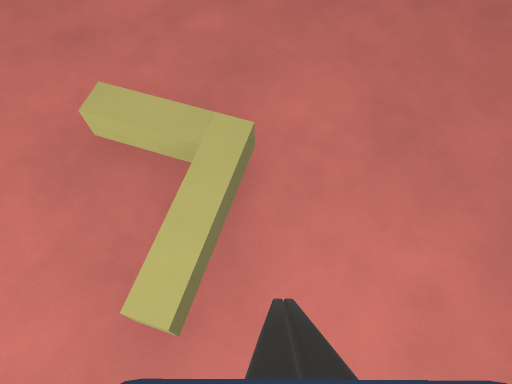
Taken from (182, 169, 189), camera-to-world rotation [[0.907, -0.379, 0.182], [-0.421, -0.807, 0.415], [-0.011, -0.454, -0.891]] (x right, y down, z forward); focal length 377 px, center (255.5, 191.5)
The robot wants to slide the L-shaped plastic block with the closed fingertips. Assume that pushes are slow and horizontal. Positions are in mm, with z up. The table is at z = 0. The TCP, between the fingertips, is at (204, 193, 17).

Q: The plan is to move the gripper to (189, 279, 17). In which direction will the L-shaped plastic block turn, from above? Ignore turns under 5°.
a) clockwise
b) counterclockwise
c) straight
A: c
